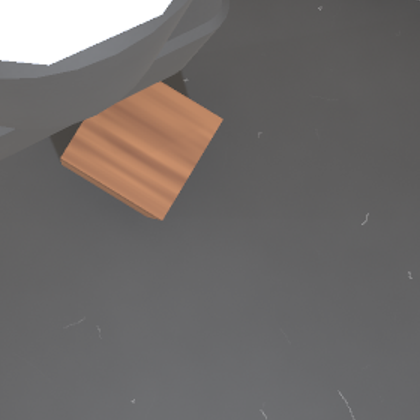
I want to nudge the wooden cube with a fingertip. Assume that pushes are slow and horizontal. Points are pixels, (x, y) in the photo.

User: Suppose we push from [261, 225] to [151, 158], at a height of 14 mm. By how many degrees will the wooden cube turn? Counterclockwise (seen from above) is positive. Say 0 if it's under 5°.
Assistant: 0
